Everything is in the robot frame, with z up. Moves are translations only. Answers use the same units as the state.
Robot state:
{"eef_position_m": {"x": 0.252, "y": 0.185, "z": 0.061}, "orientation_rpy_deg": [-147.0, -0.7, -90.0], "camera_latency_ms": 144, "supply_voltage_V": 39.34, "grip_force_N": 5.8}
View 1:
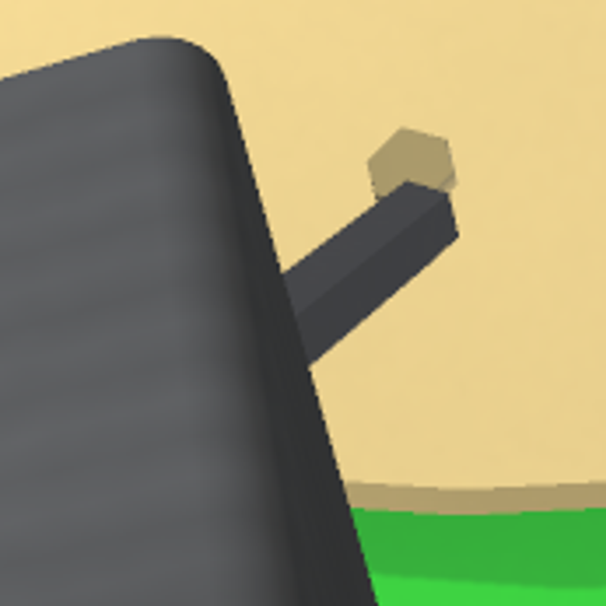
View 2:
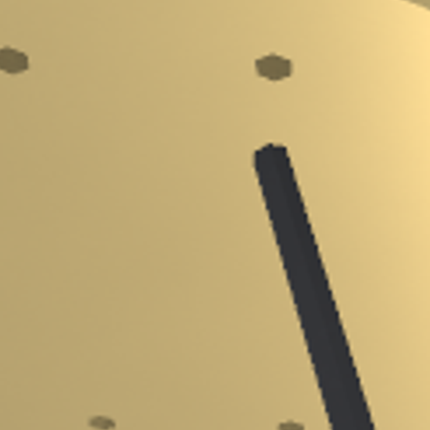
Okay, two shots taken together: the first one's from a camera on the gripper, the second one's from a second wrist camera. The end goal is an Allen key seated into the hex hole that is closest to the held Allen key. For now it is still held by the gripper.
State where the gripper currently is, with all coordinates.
{"x": 0.252, "y": 0.185, "z": 0.061}

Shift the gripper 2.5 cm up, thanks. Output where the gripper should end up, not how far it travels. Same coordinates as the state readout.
{"x": 0.252, "y": 0.185, "z": 0.086}
